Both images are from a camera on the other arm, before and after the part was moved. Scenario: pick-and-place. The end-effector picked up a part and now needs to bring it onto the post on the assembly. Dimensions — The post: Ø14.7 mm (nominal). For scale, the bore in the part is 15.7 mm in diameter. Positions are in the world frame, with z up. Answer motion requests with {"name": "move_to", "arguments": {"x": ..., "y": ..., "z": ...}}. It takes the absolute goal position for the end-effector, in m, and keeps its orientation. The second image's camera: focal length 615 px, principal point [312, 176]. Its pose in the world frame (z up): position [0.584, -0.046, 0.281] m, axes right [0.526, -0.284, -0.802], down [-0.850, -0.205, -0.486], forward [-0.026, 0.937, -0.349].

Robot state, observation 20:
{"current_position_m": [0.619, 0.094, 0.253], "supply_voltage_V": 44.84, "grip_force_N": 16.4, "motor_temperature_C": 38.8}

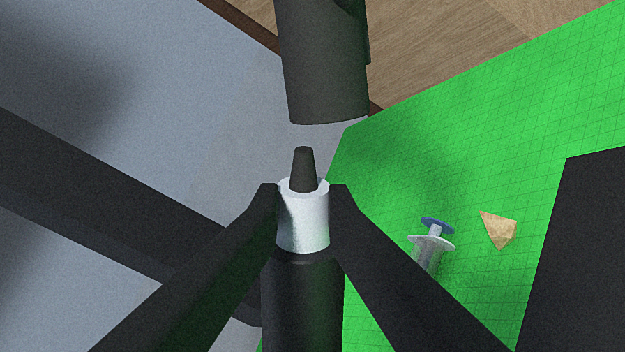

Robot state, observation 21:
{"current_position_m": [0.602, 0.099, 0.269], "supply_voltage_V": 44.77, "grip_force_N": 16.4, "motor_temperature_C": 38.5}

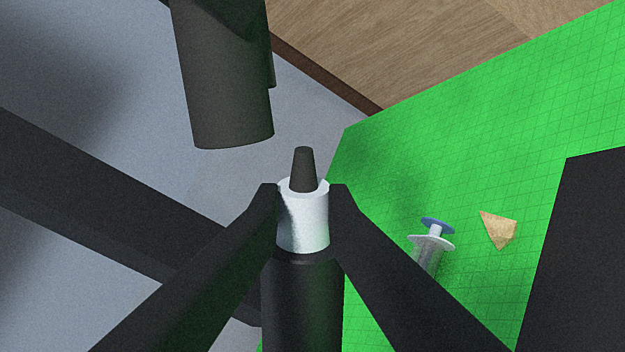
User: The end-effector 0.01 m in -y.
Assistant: {"name": "move_to", "arguments": {"x": 0.602, "y": 0.089, "z": 0.269}}

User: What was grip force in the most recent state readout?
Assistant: 16.4 N

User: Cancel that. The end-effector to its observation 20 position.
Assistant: {"name": "move_to", "arguments": {"x": 0.619, "y": 0.094, "z": 0.253}}
